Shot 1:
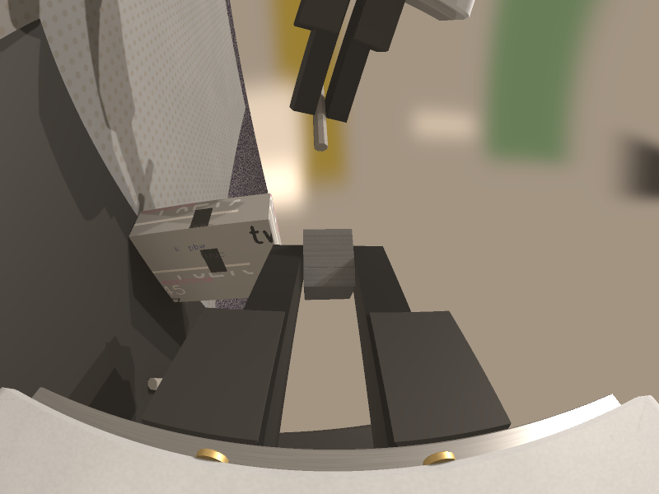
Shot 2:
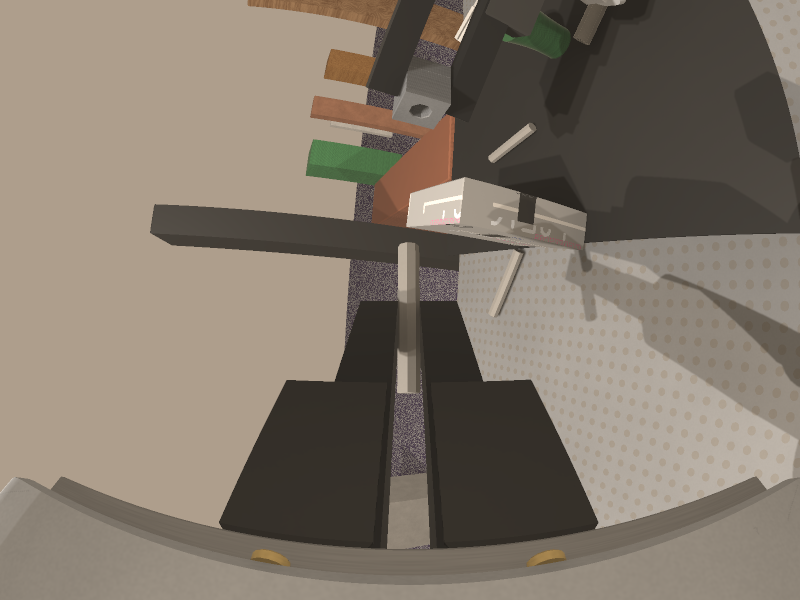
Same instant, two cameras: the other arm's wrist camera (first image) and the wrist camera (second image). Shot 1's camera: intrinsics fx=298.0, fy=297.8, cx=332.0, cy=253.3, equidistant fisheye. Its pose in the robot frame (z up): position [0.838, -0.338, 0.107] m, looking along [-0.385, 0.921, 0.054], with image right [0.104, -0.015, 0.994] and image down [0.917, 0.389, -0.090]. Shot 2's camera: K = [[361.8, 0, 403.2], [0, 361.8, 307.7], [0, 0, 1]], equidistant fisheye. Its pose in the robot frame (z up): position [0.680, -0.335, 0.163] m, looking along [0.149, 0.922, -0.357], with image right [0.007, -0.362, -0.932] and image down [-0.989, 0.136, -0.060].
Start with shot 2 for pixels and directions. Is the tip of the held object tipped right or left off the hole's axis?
Left
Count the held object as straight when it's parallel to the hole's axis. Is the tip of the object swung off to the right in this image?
No.
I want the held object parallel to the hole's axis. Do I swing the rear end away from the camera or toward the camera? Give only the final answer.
Away
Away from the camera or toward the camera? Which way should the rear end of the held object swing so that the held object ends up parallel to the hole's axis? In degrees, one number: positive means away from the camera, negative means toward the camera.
6
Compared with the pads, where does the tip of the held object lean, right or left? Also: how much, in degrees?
0 deg
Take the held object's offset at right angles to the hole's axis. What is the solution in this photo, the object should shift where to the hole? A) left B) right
B
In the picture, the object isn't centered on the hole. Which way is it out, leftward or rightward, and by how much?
Leftward, 2 mm
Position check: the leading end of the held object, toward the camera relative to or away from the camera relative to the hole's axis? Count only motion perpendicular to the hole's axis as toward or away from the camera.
Away
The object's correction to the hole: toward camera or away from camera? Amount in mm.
Toward camera, 7 mm.
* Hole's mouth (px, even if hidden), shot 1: (326, 239)
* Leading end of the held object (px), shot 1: (321, 147)
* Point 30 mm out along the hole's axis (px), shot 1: (324, 183)
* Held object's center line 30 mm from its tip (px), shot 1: (318, 109)
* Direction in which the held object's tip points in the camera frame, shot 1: [0.06, 0.96, -0.28]
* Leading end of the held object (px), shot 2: (408, 246)
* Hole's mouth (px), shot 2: (420, 111)
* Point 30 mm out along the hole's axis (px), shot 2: (417, 168)
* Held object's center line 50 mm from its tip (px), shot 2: (408, 382)
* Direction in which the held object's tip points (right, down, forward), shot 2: [0.00, -0.96, 0.27]
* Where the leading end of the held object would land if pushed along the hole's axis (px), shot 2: (416, 120)
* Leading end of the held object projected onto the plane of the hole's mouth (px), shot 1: (324, 246)
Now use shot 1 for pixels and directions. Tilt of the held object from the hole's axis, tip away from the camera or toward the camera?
Away
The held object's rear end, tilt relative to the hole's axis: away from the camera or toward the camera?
Toward
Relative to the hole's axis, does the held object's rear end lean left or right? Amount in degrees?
Left, 1 deg
